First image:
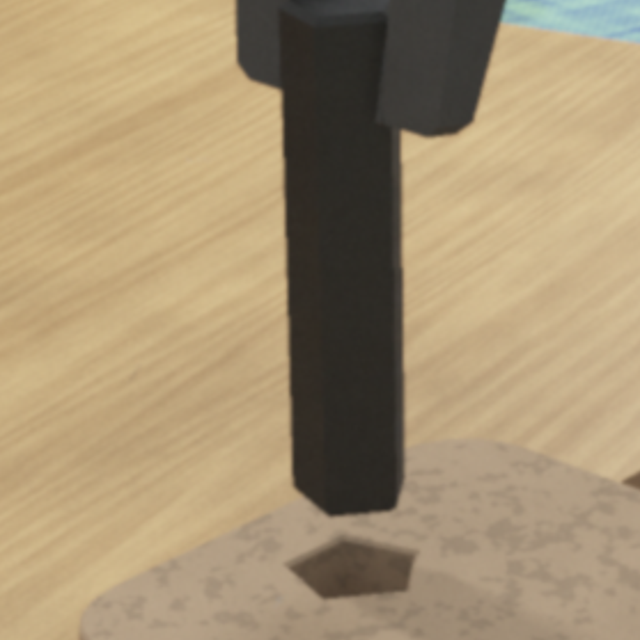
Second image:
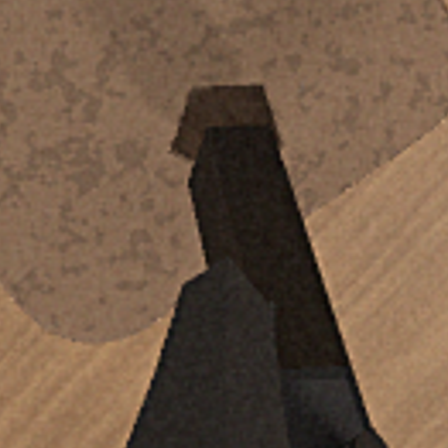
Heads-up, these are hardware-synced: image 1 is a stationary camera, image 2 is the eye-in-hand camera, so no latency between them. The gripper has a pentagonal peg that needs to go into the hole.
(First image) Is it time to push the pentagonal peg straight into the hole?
Yes. It's lined up and straight, so slide it straight in.
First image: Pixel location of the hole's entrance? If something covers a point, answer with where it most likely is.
[355, 567]
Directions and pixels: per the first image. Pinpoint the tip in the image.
[352, 496]
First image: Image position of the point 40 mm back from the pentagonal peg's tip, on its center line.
[343, 55]
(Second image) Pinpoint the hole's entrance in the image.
[227, 130]
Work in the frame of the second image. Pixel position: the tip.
[237, 161]
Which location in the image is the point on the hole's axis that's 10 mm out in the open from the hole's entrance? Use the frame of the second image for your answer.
[240, 175]
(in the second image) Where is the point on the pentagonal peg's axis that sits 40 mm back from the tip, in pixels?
[301, 386]
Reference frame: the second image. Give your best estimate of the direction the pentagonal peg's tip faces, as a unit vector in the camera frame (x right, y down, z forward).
[-0.16, -0.40, 0.90]
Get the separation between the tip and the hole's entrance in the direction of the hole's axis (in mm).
7.0 mm
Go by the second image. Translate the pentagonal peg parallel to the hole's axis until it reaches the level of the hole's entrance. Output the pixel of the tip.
[228, 130]
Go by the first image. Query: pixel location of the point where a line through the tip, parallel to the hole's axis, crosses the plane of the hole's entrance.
[354, 567]
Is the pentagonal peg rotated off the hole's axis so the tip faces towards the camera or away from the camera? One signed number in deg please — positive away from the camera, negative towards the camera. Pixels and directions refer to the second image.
0
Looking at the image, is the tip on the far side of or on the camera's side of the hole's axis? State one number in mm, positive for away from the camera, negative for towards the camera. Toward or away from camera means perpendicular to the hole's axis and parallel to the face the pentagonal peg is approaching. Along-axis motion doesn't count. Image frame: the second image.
0.0
